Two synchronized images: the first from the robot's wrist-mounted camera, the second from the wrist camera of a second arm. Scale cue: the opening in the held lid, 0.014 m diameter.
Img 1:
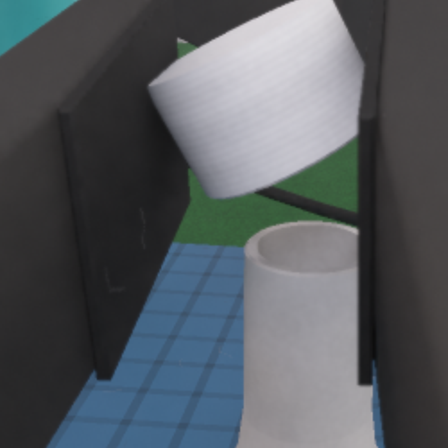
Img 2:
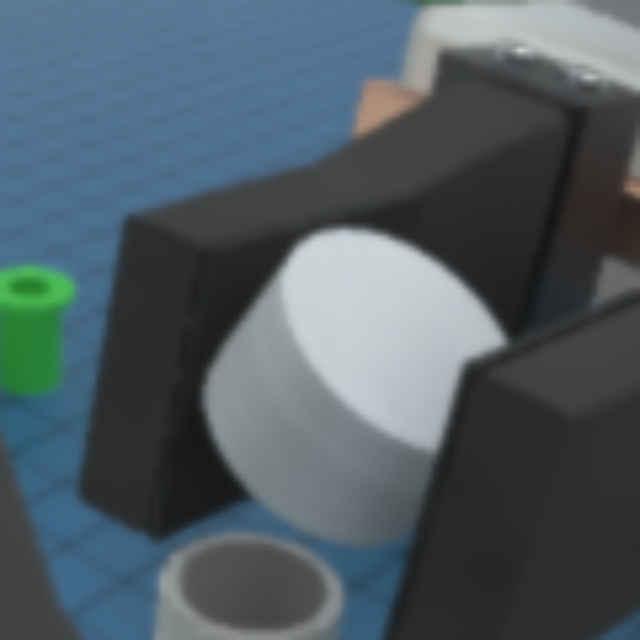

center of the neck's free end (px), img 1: [312, 245]
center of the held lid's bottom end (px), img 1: [296, 148]
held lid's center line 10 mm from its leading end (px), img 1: [242, 48]
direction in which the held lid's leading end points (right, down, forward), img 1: [0.43, 0.87, 0.26]
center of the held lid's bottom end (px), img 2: [320, 436]
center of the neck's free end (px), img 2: [252, 585]
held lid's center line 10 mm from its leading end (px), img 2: [396, 347]
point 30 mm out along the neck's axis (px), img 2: [296, 186]
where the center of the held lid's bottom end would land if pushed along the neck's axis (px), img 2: [301, 569]
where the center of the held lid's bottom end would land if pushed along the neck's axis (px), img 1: [293, 262]

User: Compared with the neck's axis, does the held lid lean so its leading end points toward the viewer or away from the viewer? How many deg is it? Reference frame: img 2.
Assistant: away, 16°

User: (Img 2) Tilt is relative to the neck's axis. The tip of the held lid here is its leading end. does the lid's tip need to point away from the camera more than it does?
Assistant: no

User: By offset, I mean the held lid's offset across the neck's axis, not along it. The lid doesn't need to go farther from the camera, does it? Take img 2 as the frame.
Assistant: No, it doesn't.

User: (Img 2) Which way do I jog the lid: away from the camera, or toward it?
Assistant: toward

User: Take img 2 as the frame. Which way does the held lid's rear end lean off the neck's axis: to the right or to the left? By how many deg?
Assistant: right, 24°
